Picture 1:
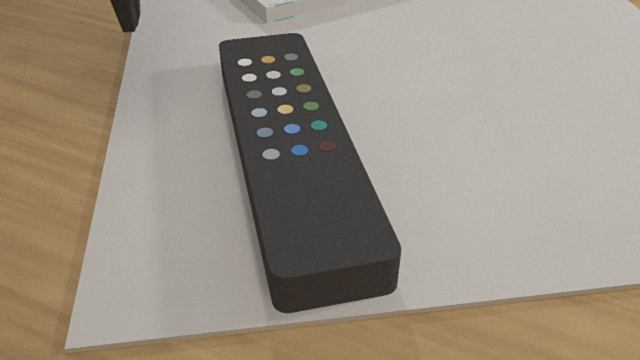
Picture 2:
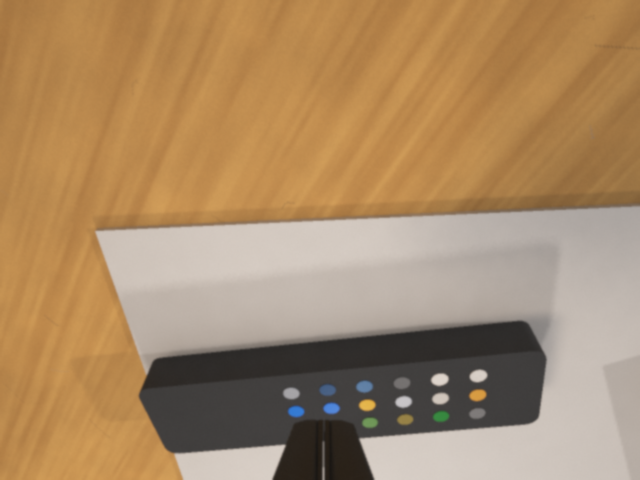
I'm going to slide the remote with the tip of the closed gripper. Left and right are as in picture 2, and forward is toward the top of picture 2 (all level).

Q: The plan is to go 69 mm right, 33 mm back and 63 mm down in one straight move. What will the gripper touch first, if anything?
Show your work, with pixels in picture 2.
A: Path of the gripper's tip: (323, 423) to (483, 351)
Height above the table: 71 mm to 8 mm
After 84 mm, a finger hits the remote at (468, 356).
Answer: The remote
